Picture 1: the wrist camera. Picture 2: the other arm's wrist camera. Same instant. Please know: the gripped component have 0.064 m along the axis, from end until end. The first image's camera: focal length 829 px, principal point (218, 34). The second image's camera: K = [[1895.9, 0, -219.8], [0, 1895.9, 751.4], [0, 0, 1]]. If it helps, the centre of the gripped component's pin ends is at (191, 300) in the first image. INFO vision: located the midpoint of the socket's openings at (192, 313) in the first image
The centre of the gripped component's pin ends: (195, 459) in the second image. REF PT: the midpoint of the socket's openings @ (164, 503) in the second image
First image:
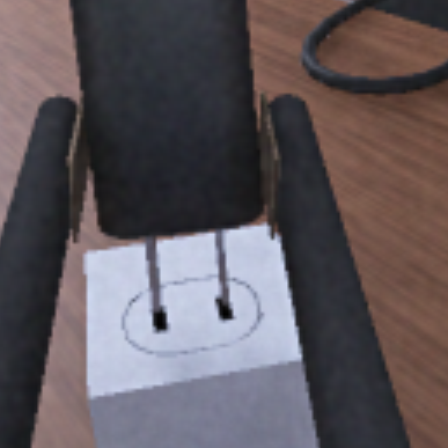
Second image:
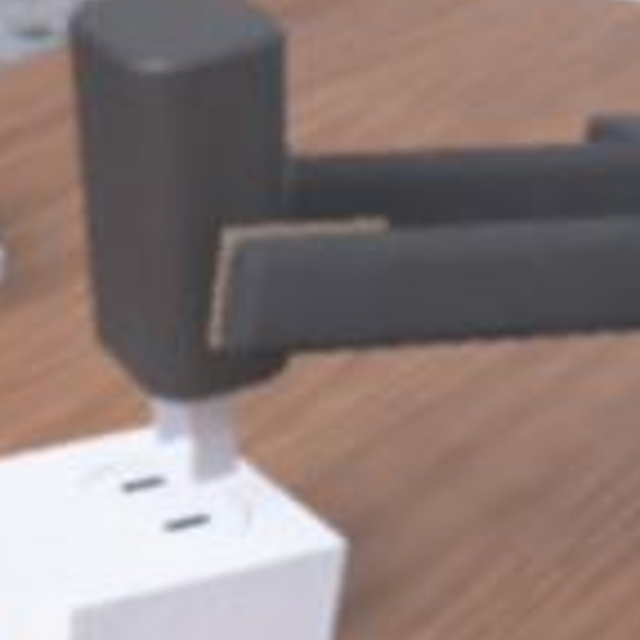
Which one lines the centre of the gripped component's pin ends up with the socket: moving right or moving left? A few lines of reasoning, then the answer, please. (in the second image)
Lower end at (195, 459), socket at (164, 503)
Gap along the axis ≈ 6.4 mm
Pushed straight in, it lands at (191, 497)
Its miss has a component of 25.9 px right
Scale that way ≈ 6.92 px/mm
Offset = 25.9 / 6.92 = 3.7 mm
Final answer: Left
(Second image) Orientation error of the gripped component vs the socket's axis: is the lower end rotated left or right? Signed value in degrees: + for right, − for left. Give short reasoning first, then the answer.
Lower end at (195, 459)
50 mm back along its center line: (178, 126)
If it were straight, that would be at (232, 114)
The difference has a component of 52.7 px left
At about 7.87 px/mm, that's 52.7 / 7.87 = 6.7 mm
Its top leans asin(6.7 / 50) = 8° that way, so its lower end points right
Final answer: +8
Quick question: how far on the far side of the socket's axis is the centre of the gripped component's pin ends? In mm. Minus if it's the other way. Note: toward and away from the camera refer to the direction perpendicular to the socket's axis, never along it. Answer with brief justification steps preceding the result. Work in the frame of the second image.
The second image: lower end at (195, 459), socket at (164, 503)
The first image: lower end at (191, 300), socket at (192, 313)
Let g be the gap along the axis, d the offset away from the second image's camera, and s the offset to the right in the second image
s ≈ 3.7 mm
In the second image it looks 6.7 mm out along the axis: 0.88 g + 0.48 d = 6.7
In the first image it looks 0.1 mm across the axis (right is positive): 0.87 d - 0.5 s = 0.1
Solving: g = 6.4 mm, d = 2.2 mm
Final answer: +2.2
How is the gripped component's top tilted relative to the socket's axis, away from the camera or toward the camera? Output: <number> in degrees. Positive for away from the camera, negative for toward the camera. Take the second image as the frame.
-4
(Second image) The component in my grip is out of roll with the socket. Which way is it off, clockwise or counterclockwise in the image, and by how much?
Clockwise, by 6°.
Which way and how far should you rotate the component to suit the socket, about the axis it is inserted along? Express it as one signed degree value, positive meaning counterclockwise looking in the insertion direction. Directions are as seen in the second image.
+6°
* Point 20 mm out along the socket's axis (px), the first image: (182, 225)
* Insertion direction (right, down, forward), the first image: [0.08, 0.94, 0.34]
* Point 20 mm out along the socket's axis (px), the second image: (177, 377)
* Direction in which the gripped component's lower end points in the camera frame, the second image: [0.18, 0.76, 0.62]
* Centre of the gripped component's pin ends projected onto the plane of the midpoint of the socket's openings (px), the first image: (194, 328)
